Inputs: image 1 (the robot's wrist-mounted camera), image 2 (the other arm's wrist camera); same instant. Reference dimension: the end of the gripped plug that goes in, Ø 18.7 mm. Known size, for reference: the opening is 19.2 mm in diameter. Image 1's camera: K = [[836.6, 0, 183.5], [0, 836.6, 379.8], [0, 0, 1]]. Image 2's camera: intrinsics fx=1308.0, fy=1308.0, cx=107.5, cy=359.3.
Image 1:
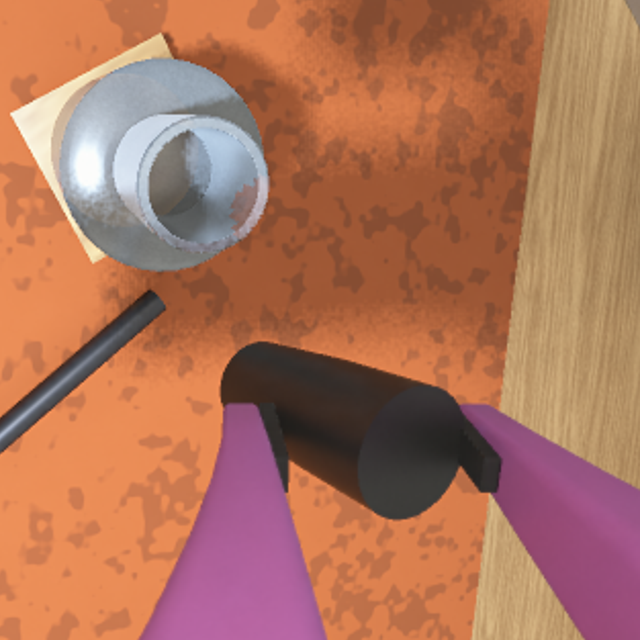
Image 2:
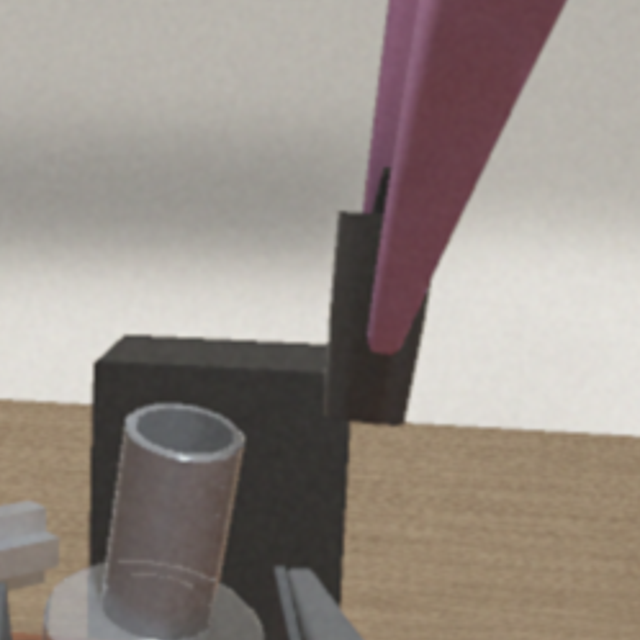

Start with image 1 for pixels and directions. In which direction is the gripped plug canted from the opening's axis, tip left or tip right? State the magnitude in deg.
left, 18°
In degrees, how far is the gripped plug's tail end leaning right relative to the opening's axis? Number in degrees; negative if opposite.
18
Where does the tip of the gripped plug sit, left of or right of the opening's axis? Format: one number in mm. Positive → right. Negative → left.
10
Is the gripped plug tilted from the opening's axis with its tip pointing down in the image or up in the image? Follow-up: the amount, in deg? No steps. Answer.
down, 2°
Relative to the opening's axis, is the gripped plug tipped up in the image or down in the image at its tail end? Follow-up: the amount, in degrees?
up, 2°
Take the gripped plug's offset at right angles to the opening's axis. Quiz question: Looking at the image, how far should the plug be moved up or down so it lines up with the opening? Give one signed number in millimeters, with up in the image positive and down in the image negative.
+35 mm
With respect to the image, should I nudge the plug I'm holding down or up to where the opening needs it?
up
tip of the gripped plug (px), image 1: (258, 384)
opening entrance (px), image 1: (203, 186)
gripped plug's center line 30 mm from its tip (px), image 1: (367, 433)
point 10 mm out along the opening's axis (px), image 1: (216, 192)
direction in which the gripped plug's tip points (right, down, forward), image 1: [-0.47, -0.24, 0.85]
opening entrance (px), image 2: (184, 430)
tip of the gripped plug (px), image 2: (364, 418)
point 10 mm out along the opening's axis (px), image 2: (192, 383)
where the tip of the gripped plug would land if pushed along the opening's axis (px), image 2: (360, 434)
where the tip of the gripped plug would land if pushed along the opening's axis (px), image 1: (253, 378)
